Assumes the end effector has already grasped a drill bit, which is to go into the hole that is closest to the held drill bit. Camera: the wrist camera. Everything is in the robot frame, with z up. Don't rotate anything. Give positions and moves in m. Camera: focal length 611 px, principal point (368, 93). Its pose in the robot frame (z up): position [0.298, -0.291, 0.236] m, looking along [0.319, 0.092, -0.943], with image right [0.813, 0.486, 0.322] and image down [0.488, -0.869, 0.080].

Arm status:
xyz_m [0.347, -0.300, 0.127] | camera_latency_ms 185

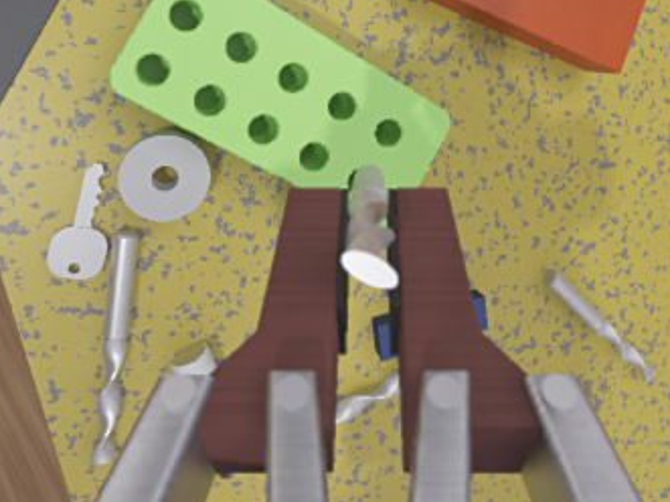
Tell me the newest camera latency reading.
185 ms

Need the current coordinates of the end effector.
[0.347, -0.300, 0.127]

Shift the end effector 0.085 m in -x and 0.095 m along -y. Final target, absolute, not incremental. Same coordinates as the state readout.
[0.262, -0.395, 0.127]

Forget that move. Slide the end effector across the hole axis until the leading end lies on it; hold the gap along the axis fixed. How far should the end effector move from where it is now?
[-0.001, -0.004, 0.000]
